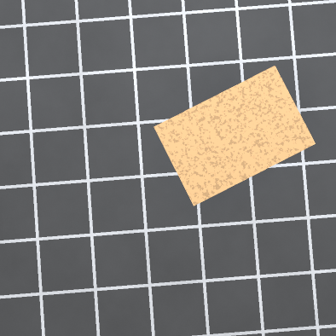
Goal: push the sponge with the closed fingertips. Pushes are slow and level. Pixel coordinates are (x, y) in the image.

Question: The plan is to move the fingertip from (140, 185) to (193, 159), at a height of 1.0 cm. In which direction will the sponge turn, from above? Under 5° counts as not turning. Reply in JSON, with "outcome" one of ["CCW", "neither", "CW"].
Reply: {"outcome": "neither"}
